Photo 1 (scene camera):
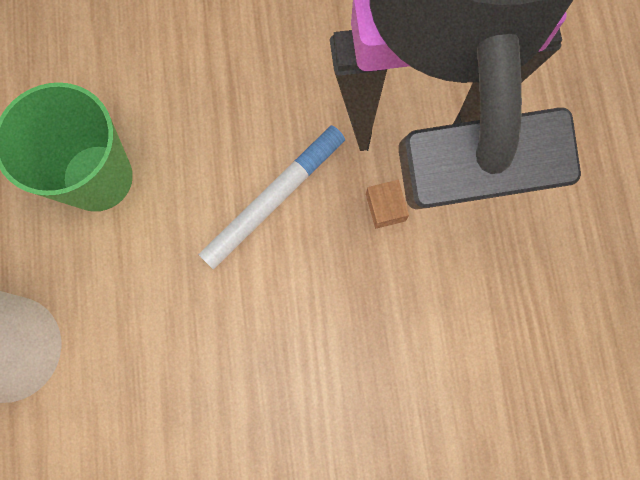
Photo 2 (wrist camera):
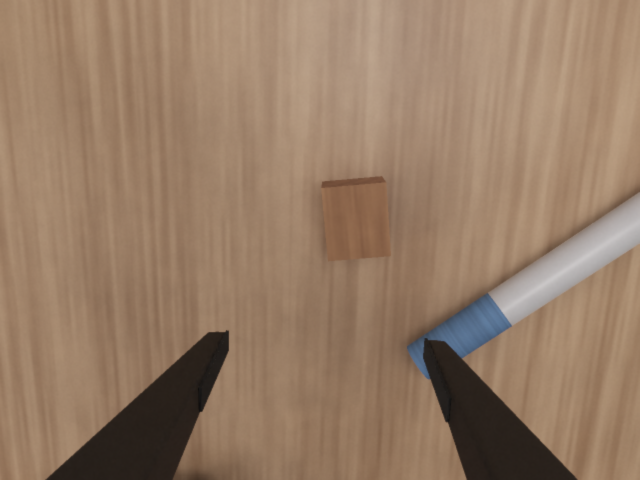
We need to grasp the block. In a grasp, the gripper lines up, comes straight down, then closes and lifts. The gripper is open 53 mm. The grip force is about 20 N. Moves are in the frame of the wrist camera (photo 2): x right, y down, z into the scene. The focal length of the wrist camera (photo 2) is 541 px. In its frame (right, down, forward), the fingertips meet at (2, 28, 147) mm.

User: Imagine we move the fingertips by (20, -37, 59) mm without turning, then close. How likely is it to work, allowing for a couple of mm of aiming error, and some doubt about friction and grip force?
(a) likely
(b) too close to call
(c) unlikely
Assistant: a

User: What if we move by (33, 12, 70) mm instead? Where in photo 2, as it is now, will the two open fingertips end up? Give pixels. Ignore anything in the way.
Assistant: (340, 338) and (473, 343)

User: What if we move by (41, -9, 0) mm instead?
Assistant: (379, 307) and (575, 315)

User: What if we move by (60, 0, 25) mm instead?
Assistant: (429, 325) and (596, 331)
